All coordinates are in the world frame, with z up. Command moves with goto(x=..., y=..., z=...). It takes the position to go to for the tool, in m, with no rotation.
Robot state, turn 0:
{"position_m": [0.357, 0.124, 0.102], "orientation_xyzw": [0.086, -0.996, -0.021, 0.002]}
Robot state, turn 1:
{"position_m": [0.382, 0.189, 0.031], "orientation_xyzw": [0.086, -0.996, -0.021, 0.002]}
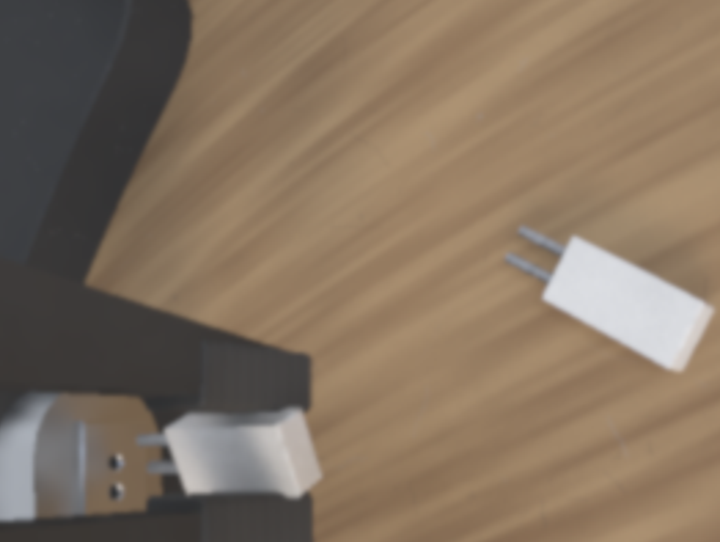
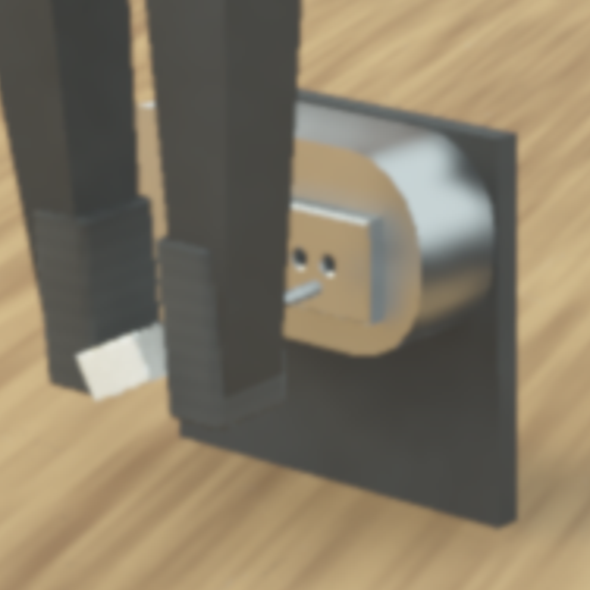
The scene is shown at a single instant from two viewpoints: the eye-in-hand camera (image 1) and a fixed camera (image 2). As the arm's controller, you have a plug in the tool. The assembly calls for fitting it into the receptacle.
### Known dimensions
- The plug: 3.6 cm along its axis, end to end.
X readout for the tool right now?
0.382 m
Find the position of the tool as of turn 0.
[0.357, 0.124, 0.102]
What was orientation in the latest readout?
[0.086, -0.996, -0.021, 0.002]
